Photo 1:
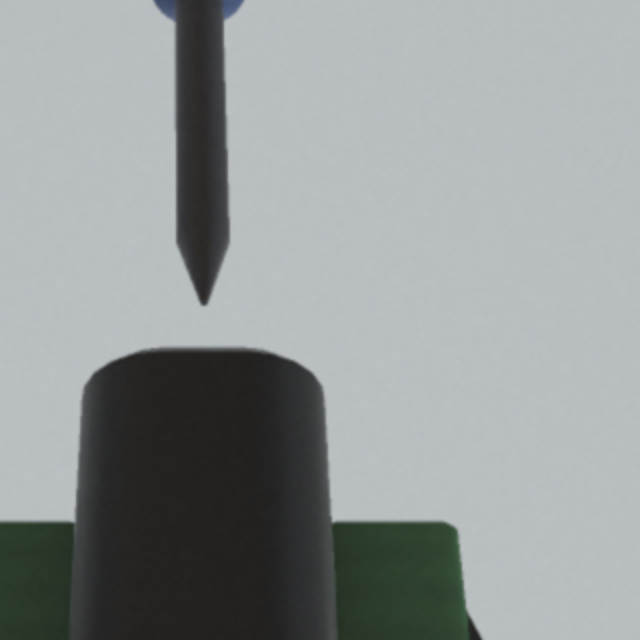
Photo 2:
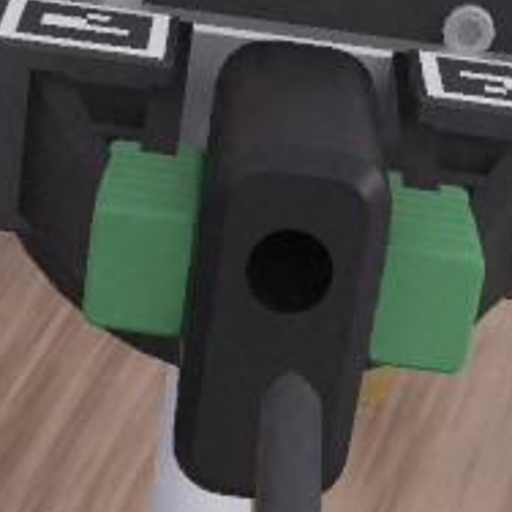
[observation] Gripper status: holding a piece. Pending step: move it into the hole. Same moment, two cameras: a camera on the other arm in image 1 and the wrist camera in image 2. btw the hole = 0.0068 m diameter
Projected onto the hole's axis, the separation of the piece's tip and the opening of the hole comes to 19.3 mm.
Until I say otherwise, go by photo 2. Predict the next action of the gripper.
It's lined up and straight, so push it straight in.
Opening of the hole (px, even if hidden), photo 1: (203,523)
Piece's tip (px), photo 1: (204,303)
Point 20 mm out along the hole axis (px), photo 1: (203,299)
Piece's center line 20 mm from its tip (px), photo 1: (200,113)
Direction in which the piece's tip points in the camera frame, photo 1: [0.01, 0.82, -0.57]
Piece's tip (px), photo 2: (291,372)
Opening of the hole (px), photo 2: (289,271)
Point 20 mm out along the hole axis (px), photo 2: (291,371)
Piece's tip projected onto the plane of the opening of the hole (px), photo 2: (289,276)
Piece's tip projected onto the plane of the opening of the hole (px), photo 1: (204,521)
